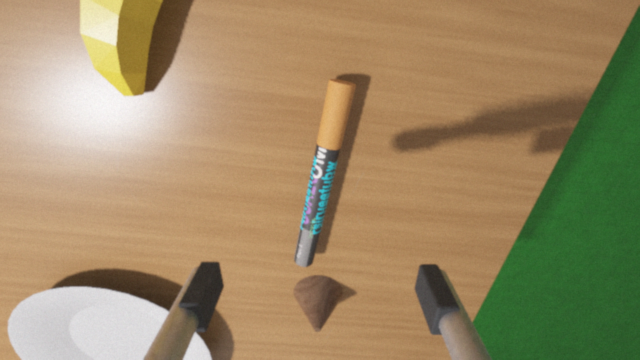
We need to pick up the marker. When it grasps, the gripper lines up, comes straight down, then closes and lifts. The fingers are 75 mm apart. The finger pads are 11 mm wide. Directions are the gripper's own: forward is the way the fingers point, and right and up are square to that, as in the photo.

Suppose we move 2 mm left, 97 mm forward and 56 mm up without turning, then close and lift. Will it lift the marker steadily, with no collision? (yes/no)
yes

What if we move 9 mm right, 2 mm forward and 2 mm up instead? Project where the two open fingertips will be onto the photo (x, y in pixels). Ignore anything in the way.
(247, 266) and (440, 269)

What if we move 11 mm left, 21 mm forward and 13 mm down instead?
(217, 261) and (376, 263)
